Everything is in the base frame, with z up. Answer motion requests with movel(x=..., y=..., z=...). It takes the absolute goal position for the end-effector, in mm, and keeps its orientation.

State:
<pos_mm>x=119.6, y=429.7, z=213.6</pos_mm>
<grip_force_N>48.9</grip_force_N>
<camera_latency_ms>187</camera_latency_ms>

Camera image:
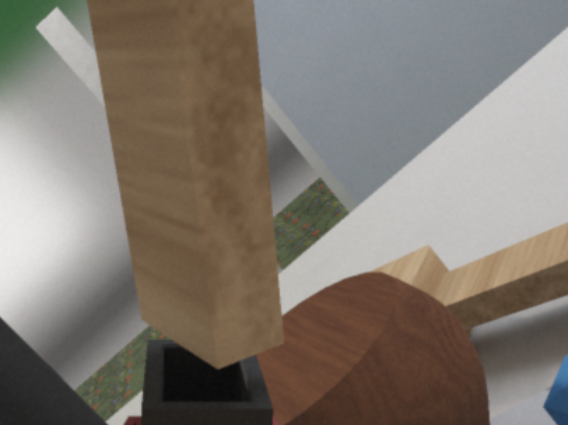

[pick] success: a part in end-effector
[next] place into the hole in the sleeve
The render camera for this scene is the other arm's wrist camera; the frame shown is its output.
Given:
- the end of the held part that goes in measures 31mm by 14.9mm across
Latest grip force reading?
48.9 N
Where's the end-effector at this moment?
x=119.6, y=429.7, z=213.6
